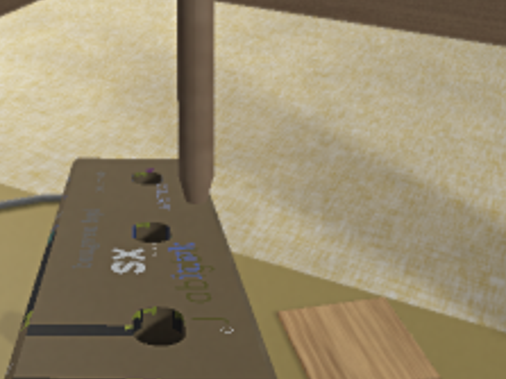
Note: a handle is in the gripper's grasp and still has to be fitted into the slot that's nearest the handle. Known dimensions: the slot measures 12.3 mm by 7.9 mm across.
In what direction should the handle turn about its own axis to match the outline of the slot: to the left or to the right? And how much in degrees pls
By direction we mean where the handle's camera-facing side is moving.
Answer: 5° right
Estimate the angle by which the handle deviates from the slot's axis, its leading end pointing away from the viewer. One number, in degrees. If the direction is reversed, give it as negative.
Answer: 2
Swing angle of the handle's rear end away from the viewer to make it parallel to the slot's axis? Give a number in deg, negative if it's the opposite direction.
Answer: 2
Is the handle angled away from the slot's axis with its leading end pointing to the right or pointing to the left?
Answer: right
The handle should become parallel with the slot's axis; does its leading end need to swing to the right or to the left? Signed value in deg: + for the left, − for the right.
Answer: 2
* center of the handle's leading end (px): [196, 197]
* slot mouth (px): [158, 325]
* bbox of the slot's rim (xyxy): [132, 307, 186, 345]
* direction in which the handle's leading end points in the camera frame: [0.01, 0.98, 0.20]
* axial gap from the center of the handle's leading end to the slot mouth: 20.1 mm
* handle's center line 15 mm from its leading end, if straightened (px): [199, 95]
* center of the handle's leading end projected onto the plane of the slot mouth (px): [191, 325]
